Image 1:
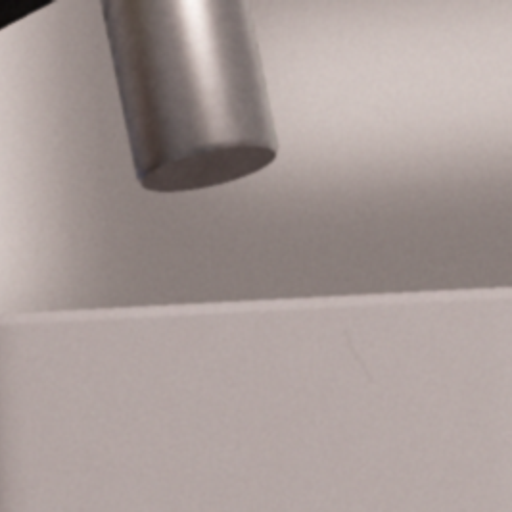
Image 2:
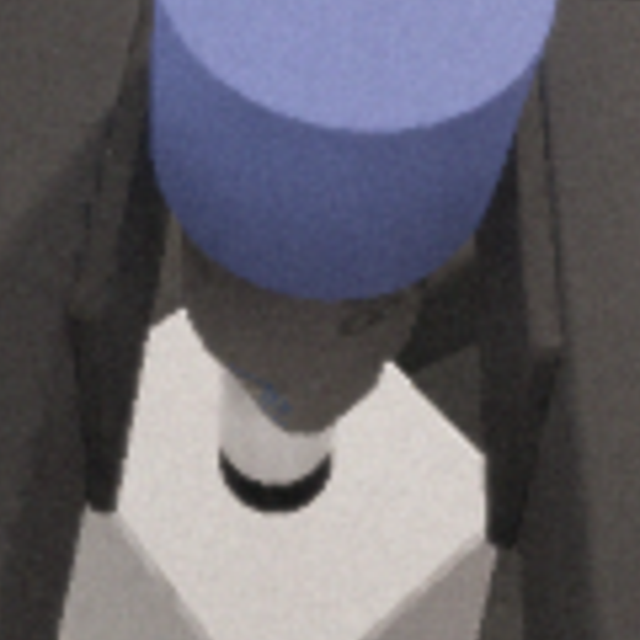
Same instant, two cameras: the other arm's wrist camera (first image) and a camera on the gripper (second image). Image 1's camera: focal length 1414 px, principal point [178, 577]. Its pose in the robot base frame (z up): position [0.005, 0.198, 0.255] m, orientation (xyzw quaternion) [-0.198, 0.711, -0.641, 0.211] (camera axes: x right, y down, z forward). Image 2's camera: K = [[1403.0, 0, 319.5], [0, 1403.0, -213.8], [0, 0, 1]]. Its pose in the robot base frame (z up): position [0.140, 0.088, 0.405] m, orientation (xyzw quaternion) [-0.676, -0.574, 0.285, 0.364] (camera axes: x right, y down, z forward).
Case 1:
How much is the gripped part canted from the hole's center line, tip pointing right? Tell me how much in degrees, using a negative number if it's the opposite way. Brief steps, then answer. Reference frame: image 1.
Tip at [208, 170]
10 mm back along its center line: [183, 44]
If it were straight, that would be at [203, 39]
The difference has a component of 19.9 px left
At about 12.71 px/mm, that's 19.9 / 12.71 = 1.6 mm
Its back end leans asin(1.6 / 10) = 9° that way, so its tip points right
Final answer: 9
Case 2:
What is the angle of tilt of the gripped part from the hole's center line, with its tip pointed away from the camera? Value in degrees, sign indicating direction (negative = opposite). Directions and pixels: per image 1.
-4
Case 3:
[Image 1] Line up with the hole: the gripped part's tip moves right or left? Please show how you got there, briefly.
Tip at [208, 170], hole at [244, 318]
Gap along the axis ≈ 11.9 mm
Pushed straight in, it lands at [215, 322]
Its miss has a component of 29.6 px left
Scale that way ≈ 12.64 px/mm
Offset = 29.6 / 12.64 = 2.3 mm
Final answer: Right
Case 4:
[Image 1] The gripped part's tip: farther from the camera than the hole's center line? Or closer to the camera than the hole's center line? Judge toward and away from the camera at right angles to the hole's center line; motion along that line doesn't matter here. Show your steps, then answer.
Image 1: tip at [208, 170], hole at [244, 318]
Image 2: tip at [275, 422], hole at [276, 457]
Let g be the gap along the axis, d the offset away from image 1's camera, and s the offset to the right in image 1
s ≈ -2.3 mm
In image 1 it looks 11.7 mm out along the axis: 1.0 g - 0.07 d = 11.7
In image 2 it looks -0.2 mm across the axis (right is positive): -0.73 d - 0.68 s = -0.2
Solving: g = 11.9 mm, d = 2.4 mm
Final answer: Farther
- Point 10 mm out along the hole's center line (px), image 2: [279, 401]
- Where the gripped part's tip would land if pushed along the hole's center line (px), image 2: [272, 489]
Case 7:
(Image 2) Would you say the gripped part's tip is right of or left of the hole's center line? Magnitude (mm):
0.2 mm left
